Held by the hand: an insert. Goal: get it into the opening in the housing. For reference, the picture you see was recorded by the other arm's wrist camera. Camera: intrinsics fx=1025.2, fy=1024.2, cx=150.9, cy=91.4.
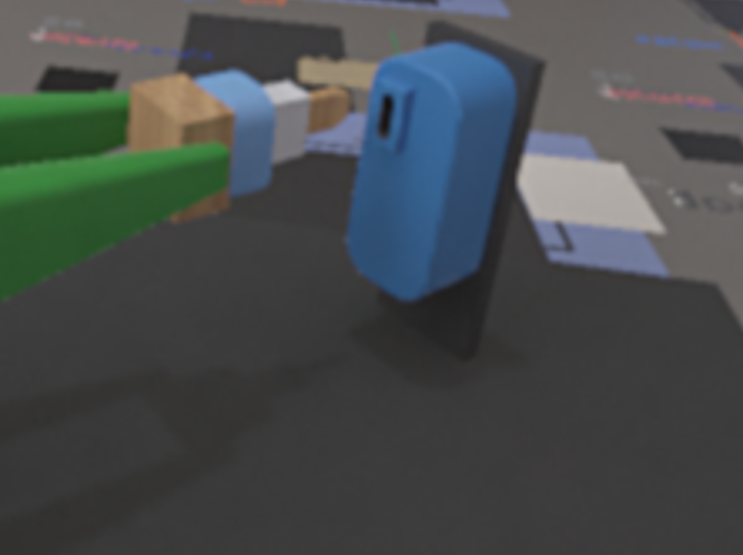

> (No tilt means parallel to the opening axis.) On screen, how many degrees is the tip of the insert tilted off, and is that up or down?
2°, down

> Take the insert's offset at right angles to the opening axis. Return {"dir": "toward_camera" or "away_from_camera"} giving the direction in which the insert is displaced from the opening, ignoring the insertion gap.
{"dir": "away_from_camera"}

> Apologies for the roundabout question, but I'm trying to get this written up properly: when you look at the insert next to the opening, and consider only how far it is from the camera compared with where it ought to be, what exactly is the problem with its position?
It's too far from the camera

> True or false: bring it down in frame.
True

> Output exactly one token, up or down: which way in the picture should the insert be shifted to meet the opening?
down

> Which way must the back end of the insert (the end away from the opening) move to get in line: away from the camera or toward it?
Toward it
